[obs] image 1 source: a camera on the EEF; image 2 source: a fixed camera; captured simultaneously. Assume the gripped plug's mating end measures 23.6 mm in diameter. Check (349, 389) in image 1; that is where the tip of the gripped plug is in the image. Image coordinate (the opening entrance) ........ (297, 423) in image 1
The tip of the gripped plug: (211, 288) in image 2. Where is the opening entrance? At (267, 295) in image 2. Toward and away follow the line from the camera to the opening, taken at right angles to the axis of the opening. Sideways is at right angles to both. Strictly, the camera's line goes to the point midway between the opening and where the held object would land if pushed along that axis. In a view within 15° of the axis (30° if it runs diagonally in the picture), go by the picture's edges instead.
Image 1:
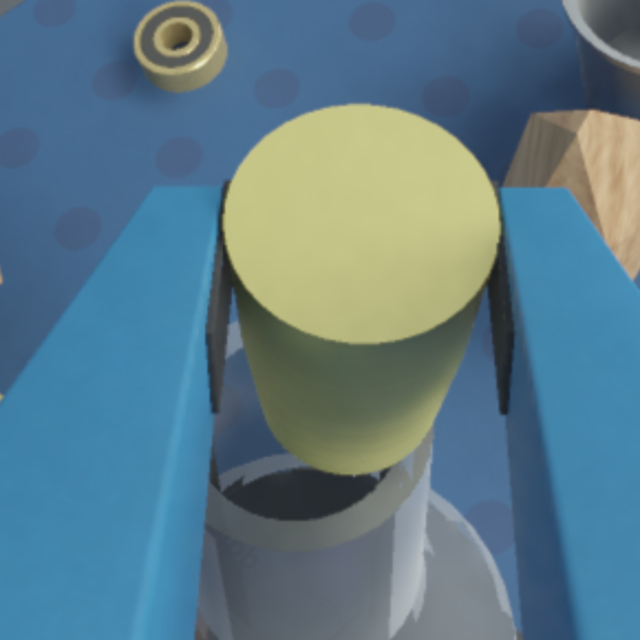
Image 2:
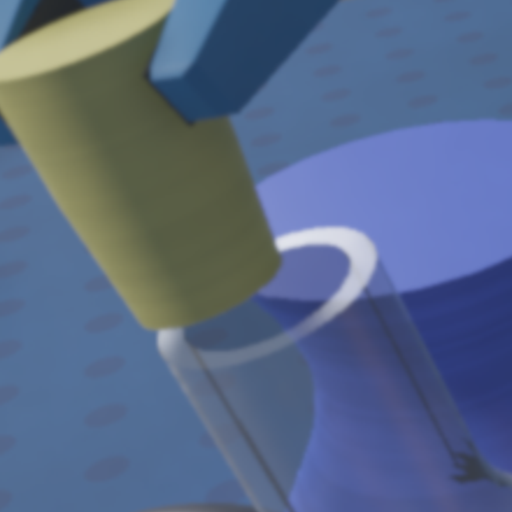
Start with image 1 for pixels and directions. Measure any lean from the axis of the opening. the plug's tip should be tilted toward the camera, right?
yes

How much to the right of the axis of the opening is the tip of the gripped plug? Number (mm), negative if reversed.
6.0

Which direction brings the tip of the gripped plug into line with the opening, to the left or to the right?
left

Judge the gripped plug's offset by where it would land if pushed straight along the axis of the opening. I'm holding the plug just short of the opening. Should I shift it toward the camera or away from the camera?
I should shift it toward the camera.

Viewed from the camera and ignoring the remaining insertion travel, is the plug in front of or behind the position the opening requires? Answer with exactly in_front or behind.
behind
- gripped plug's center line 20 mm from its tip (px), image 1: (355, 308)
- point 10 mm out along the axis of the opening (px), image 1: (294, 379)
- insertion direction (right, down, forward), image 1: [0.00, 0.59, 0.81]
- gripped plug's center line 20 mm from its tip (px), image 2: (144, 159)
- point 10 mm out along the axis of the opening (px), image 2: (234, 236)
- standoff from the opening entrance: 3.5 mm
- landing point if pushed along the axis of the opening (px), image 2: (223, 309)
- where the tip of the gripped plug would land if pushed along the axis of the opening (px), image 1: (349, 405)
